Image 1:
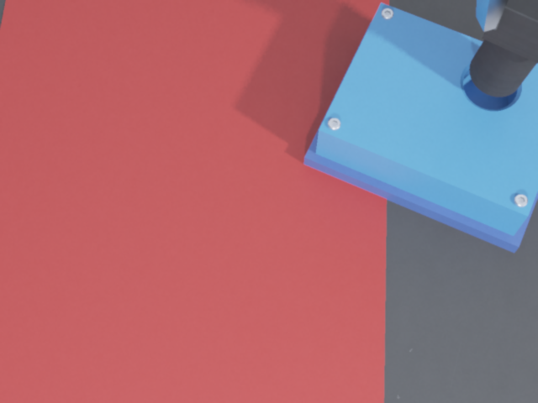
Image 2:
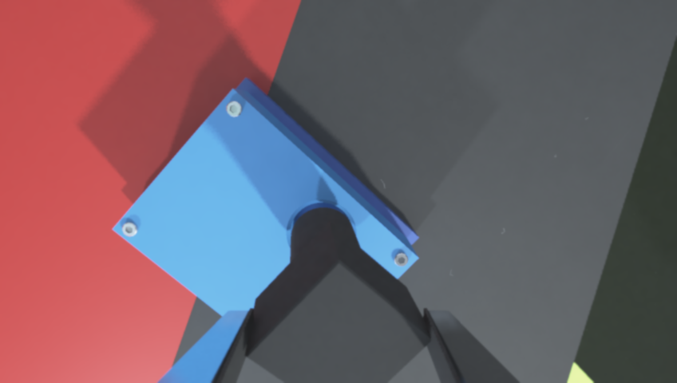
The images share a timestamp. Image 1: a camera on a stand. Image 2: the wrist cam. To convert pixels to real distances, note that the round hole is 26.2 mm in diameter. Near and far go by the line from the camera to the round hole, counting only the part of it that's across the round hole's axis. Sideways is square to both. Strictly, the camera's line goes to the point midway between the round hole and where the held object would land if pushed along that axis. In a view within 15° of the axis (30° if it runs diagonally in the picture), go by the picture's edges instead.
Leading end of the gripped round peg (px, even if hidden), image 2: (322, 235)
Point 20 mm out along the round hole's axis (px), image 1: (501, 62)
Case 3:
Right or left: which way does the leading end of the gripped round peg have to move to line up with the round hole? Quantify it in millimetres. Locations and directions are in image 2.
Left, 0.5 mm
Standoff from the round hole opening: 6.5 mm
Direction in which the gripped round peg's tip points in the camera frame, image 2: [-0.10, -0.26, 0.96]
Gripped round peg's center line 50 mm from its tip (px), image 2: (333, 300)
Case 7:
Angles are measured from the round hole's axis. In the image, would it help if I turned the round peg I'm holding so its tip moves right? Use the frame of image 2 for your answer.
Yes
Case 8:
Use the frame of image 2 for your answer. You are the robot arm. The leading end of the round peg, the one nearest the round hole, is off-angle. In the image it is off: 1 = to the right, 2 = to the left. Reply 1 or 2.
2
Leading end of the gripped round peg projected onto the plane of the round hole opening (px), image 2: (322, 230)
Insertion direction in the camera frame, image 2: [-0.02, -0.21, 0.98]
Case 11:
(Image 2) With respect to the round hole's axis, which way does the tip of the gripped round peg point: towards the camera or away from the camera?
Towards
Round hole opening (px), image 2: (321, 233)
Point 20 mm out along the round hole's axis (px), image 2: (320, 250)
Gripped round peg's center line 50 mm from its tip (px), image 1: (532, 19)
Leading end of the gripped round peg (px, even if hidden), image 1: (494, 74)
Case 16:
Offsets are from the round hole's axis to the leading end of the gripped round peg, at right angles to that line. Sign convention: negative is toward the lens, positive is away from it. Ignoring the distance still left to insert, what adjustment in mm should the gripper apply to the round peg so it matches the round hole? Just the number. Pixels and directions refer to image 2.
1.3
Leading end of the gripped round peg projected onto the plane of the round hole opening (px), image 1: (491, 81)
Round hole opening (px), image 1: (491, 83)
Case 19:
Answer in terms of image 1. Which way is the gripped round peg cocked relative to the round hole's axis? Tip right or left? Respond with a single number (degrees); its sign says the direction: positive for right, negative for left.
-5
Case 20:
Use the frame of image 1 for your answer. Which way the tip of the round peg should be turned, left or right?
It should be turned to the right.
